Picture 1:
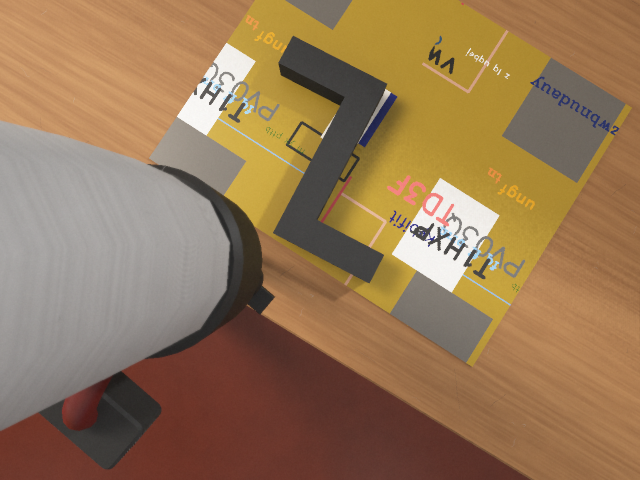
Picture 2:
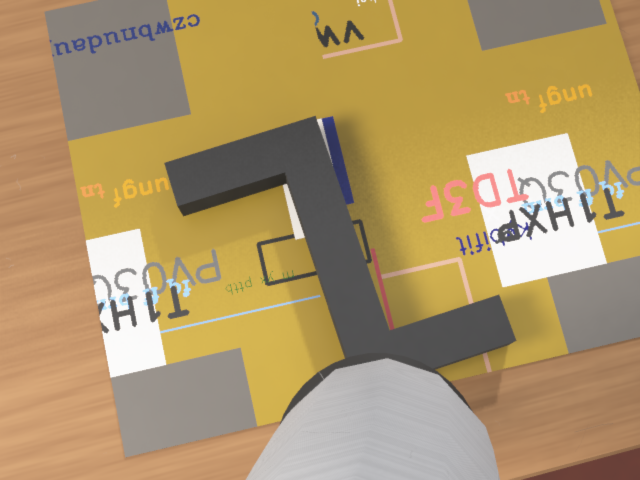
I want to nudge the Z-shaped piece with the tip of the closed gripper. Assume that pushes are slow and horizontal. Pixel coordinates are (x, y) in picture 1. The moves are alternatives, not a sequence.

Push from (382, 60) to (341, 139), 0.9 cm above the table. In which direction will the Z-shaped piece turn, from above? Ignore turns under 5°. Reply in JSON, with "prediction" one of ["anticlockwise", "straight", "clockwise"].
{"prediction": "straight"}

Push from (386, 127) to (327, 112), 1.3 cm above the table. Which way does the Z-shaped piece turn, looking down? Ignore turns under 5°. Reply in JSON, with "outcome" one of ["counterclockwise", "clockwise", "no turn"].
{"outcome": "counterclockwise"}

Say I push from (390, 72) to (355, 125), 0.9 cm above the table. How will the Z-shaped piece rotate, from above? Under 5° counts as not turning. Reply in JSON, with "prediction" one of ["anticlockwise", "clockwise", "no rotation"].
{"prediction": "no rotation"}

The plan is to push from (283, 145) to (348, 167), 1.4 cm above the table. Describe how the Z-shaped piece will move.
It slides along with almost no turn.

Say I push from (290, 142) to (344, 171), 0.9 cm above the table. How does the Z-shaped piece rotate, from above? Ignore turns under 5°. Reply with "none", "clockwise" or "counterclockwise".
none

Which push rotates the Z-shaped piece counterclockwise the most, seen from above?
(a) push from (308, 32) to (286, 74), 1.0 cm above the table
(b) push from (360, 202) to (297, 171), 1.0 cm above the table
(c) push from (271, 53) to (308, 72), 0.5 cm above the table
(a)
